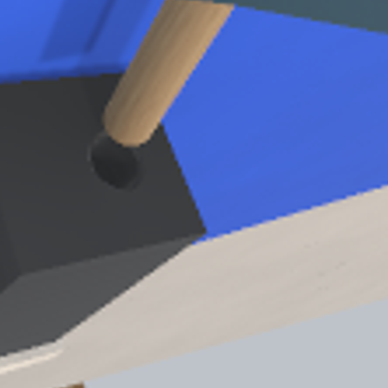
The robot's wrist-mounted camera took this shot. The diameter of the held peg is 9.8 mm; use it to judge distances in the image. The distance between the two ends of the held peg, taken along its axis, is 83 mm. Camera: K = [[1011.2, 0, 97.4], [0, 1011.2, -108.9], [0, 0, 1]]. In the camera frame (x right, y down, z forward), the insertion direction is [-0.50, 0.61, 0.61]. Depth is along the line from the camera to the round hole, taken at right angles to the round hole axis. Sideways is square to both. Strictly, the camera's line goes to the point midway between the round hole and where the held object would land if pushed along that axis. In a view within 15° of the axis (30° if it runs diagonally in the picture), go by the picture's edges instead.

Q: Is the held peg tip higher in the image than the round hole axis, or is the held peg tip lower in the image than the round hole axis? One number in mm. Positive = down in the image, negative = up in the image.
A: -4

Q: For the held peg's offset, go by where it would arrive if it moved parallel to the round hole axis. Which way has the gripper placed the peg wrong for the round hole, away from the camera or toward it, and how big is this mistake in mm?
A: Away from the camera, 4 mm.

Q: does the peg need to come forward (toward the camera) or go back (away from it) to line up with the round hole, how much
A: forward, 4 mm

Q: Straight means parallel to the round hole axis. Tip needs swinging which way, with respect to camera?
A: Toward the camera.

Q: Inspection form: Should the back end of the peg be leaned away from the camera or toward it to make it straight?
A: The back end should be leaned 16° away from the camera.
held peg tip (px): [128, 121]
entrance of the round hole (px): [117, 160]
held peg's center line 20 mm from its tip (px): [157, 72]
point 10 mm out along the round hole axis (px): [145, 135]
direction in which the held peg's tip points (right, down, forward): [-0.23, 0.60, 0.77]
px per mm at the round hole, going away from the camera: 4.0
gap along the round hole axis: 5 mm
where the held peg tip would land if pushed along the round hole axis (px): [114, 134]
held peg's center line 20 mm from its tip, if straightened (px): [187, 67]
